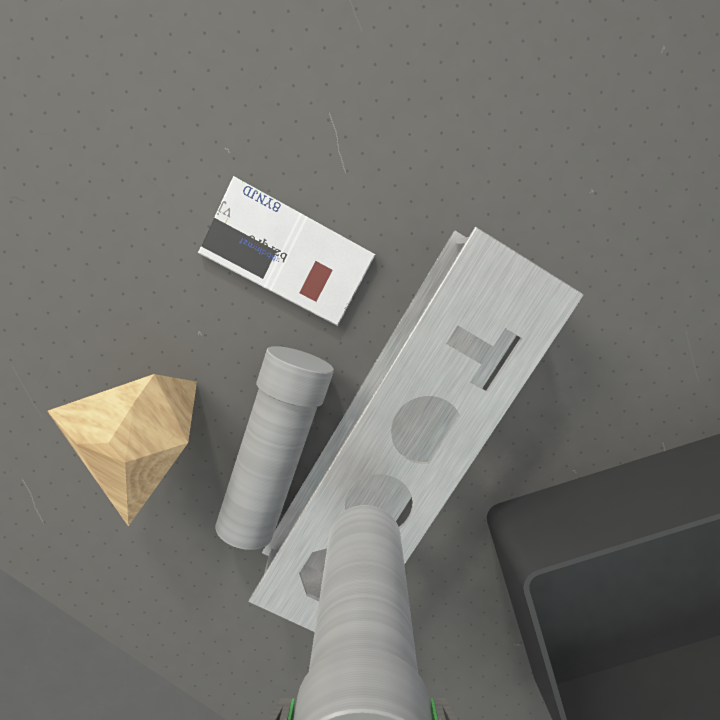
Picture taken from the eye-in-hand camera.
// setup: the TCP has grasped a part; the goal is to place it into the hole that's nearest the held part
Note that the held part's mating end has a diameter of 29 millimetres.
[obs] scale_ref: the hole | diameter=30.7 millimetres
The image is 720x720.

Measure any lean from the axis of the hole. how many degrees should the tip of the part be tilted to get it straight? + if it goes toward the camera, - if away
+3°
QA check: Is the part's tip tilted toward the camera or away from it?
The tip is tilted 3° away from the camera.
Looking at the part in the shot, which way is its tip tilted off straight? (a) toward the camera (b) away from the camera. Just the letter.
b
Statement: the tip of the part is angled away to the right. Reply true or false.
true
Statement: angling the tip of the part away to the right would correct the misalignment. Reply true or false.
false
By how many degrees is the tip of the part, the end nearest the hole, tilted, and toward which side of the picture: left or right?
2° to the right
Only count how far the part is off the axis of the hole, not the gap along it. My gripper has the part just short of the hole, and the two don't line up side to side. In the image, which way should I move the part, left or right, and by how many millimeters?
Right, 7.5 mm
